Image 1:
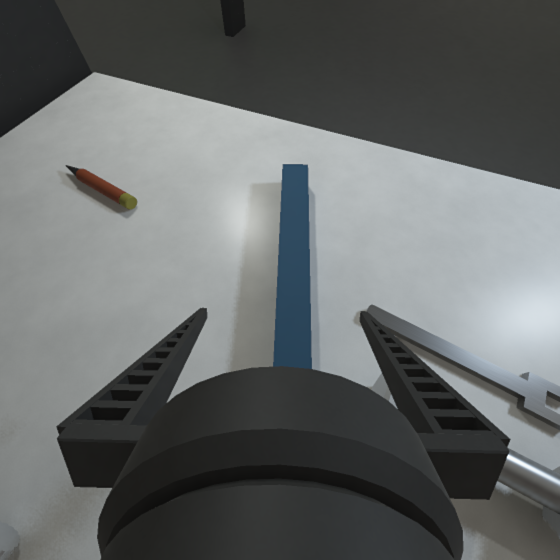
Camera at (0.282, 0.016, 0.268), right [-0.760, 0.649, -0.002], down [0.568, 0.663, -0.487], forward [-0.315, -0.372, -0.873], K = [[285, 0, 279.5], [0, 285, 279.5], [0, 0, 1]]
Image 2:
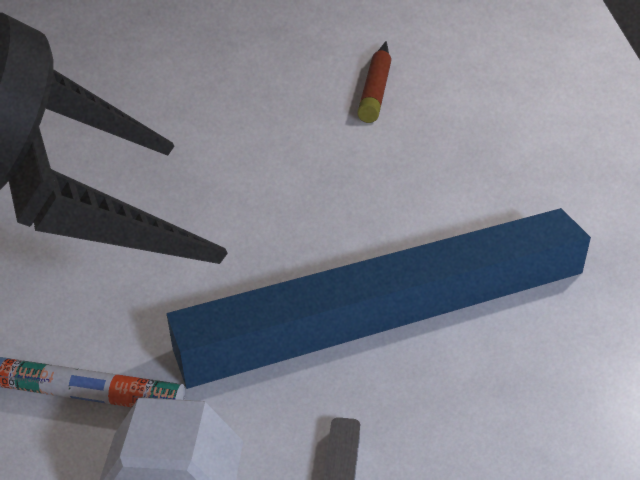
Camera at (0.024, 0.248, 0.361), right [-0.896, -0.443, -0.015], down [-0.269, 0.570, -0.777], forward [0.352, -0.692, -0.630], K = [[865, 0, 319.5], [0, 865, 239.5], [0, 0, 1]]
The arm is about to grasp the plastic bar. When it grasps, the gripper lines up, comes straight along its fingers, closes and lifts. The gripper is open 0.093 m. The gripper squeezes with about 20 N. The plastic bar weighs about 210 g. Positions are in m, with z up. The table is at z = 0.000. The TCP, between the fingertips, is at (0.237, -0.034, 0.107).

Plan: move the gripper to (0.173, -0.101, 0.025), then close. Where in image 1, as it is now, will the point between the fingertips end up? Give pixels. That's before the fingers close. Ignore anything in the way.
(287, 260)

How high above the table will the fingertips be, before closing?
0.025 m

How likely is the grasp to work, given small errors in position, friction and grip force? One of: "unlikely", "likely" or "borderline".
likely

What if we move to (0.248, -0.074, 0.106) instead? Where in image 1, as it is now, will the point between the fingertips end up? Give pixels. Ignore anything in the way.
(230, 281)

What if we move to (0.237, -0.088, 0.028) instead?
(244, 305)

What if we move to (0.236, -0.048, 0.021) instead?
(273, 339)

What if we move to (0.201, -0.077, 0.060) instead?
(281, 272)

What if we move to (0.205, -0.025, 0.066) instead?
(322, 317)

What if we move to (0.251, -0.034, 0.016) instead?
(270, 363)

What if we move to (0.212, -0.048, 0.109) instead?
(298, 273)

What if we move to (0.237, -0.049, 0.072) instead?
(270, 317)
